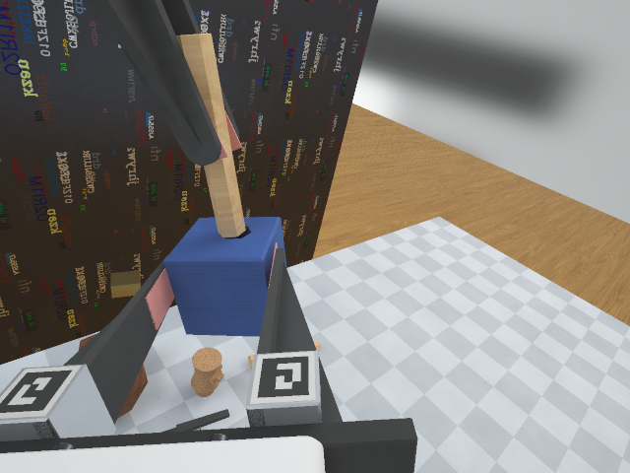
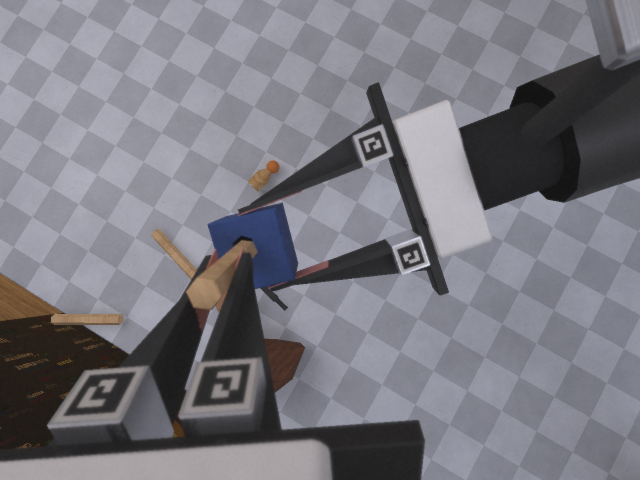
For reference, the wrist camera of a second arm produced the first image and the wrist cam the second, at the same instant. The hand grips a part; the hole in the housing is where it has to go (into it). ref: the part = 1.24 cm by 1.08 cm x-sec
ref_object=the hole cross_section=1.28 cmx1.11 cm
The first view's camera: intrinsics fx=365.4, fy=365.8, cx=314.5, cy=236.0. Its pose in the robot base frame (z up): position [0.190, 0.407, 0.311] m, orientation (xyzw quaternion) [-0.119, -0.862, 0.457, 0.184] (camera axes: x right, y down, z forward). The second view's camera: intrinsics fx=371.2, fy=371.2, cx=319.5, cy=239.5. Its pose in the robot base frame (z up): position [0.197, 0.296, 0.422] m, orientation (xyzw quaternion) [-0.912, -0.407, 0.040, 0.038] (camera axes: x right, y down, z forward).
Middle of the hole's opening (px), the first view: (237, 232)
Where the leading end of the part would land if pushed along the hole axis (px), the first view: (232, 233)
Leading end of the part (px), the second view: (246, 250)
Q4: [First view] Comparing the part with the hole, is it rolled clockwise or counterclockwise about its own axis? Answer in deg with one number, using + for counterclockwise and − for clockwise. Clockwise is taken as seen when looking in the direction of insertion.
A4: 8
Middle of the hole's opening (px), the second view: (244, 246)
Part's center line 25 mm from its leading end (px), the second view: (236, 260)
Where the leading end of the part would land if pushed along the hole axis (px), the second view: (246, 250)
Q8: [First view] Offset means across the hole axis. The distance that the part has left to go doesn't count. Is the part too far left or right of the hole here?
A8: left
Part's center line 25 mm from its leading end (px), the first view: (221, 179)
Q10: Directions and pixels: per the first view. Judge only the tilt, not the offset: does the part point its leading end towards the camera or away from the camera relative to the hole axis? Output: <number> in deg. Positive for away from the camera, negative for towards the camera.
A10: 0
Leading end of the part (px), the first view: (232, 232)
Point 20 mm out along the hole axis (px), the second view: (236, 254)
